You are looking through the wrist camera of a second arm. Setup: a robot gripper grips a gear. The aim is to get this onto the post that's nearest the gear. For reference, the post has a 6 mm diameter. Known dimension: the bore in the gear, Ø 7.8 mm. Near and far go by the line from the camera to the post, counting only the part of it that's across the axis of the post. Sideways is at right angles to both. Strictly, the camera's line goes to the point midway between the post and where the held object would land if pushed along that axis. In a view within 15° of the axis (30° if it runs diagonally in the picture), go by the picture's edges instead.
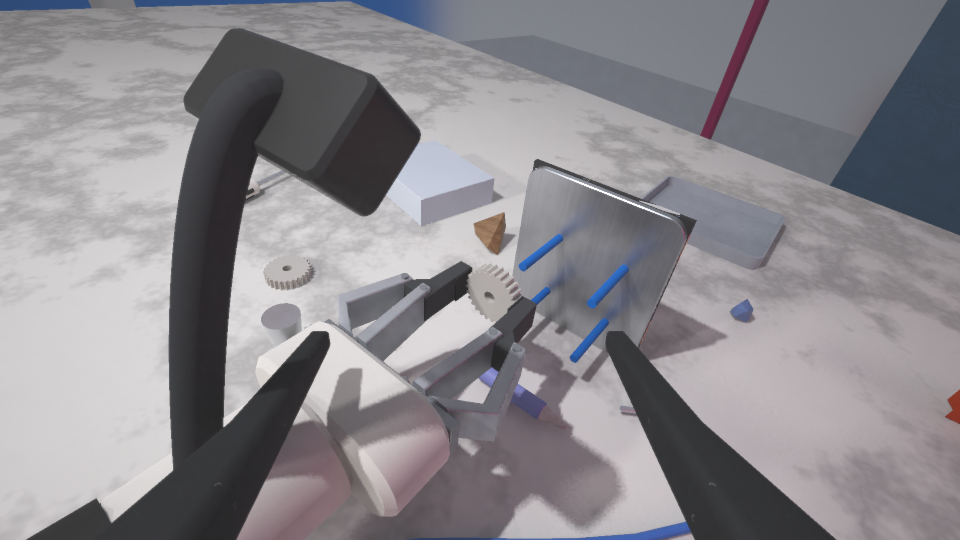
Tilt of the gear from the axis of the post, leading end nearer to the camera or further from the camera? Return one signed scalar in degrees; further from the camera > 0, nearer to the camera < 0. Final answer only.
0
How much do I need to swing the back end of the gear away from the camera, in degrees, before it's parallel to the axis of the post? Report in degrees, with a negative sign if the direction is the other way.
0
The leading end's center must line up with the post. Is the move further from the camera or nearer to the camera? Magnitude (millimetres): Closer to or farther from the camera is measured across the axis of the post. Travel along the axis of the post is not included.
3.2 mm nearer
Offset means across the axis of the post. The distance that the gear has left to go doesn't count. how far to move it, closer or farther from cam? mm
closer, 3.2 mm
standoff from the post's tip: 25.4 mm
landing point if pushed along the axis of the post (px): x=521, y=271
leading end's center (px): x=498, y=290
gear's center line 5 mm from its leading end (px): x=493, y=294
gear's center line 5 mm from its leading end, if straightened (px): x=493, y=294
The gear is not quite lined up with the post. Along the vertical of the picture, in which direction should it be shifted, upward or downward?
Upward
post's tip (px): x=522, y=267
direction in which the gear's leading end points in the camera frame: [0.64, -0.44, 0.63]
